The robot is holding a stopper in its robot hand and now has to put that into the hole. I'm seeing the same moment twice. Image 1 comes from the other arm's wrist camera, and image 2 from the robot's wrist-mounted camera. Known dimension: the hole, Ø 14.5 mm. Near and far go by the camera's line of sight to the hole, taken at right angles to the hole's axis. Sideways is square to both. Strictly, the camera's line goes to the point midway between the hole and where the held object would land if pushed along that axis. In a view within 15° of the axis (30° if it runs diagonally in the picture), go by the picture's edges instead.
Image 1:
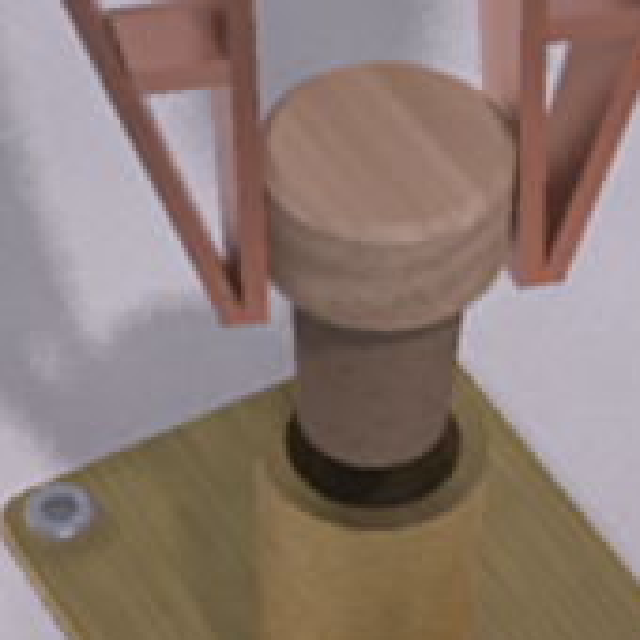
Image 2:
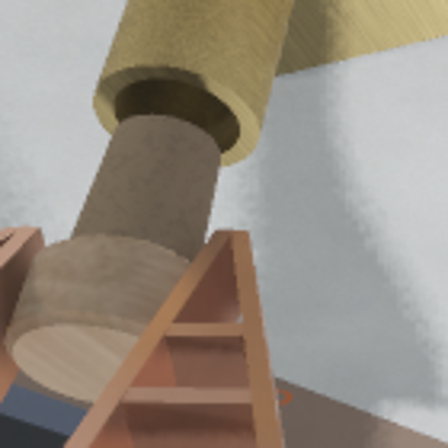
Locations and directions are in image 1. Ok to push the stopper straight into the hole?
Yes. It's lined up and straight, so slide it straight in.
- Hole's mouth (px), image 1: [373, 440]
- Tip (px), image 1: [372, 409]
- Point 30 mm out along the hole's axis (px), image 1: [386, 177]
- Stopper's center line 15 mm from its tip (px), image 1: [379, 280]
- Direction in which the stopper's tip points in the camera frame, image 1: [0.03, 0.61, 0.79]
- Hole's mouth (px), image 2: [177, 120]
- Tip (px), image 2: [167, 148]
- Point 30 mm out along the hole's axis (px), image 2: [113, 333]
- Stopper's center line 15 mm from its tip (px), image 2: [136, 252]
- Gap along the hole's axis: 4.3 mm
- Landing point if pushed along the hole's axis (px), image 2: [176, 121]
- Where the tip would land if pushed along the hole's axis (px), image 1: [370, 443]
